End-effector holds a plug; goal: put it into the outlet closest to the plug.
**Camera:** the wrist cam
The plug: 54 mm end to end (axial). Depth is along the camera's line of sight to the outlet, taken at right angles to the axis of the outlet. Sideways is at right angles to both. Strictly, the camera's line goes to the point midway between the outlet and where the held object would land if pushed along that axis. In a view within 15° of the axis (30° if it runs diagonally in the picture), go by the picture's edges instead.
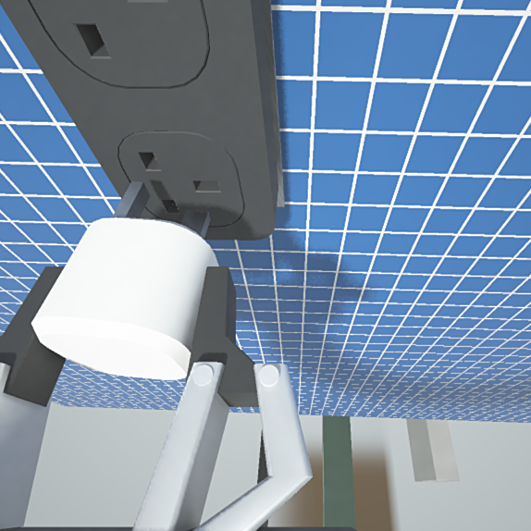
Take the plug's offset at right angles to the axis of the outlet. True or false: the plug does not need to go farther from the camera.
True

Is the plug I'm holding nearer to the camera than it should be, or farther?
It's farther than it should be.

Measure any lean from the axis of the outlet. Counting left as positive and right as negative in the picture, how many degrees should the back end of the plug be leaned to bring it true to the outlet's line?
-3°

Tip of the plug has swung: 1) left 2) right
2

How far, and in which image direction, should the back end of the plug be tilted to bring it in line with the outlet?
3° to the right
